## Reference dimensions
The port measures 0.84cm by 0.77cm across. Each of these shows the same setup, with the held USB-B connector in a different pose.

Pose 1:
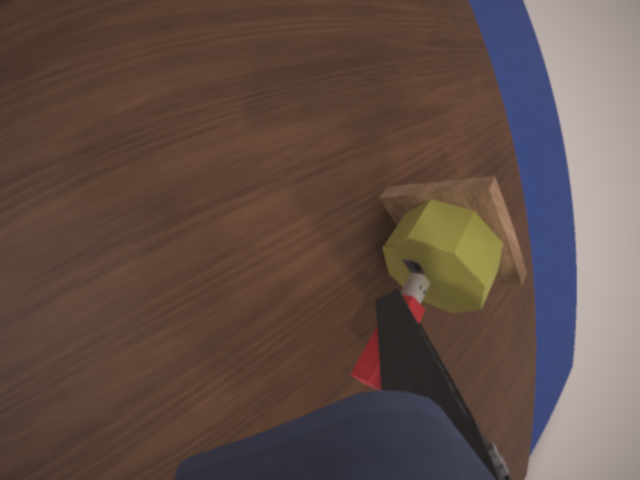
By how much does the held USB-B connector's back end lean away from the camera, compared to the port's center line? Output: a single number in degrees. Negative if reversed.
3

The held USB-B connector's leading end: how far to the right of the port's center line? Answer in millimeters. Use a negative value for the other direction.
5.2
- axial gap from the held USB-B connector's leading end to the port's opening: 5.7 mm

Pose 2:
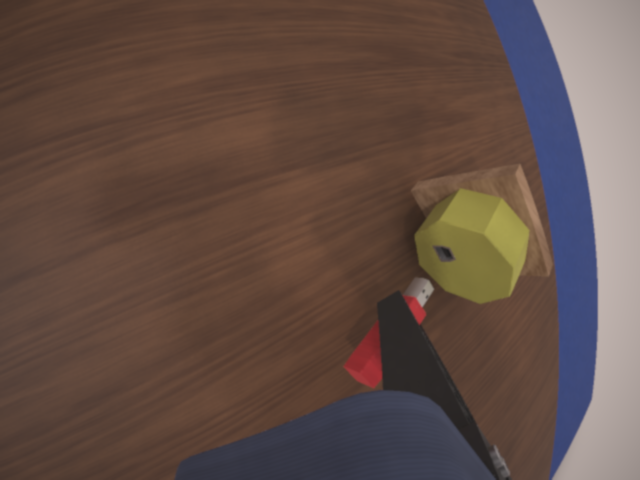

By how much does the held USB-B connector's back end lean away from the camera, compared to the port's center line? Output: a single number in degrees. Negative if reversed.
0

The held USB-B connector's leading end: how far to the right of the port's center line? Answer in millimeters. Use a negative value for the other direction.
0.0
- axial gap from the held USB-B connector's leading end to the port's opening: 19.6 mm

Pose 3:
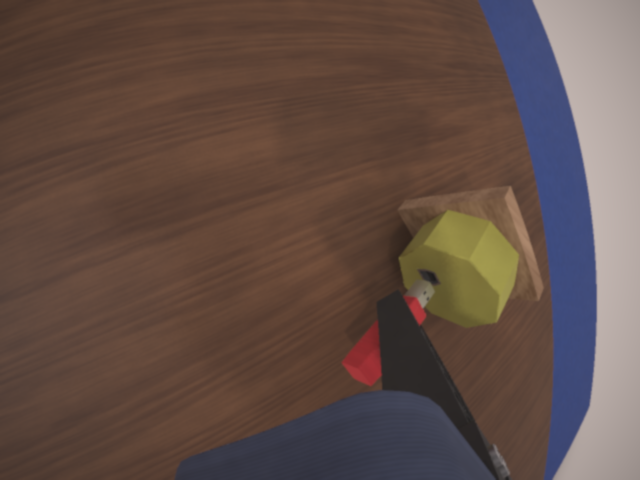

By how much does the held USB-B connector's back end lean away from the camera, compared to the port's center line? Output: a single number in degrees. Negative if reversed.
-2

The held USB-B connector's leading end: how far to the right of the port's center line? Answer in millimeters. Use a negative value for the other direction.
1.1
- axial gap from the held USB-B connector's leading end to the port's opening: 5.4 mm

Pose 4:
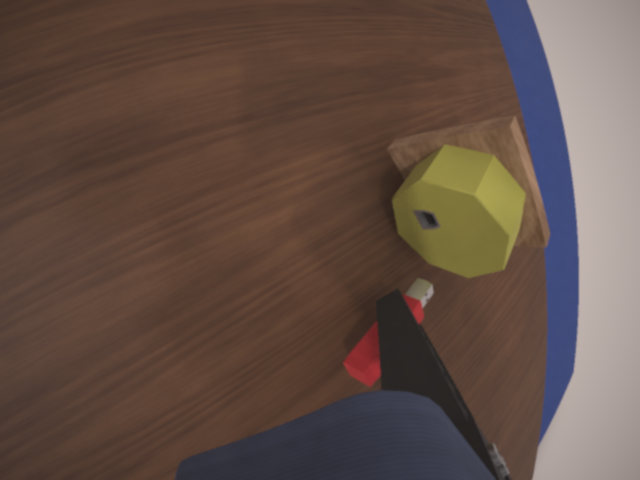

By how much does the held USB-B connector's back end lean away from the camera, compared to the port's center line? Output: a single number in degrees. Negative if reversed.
-5

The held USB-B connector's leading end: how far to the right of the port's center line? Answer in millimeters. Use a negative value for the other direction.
14.0
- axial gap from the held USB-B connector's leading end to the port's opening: 12.3 mm

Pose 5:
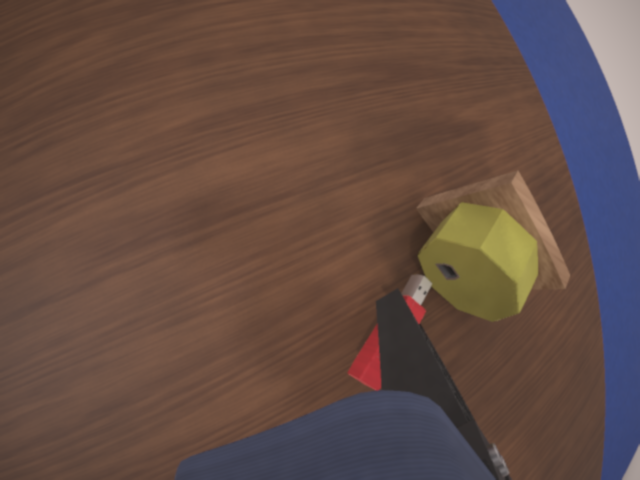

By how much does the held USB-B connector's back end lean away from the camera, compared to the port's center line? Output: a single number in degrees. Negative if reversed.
4

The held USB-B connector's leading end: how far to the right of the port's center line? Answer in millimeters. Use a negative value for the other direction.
-7.2
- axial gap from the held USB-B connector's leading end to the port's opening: 11.8 mm
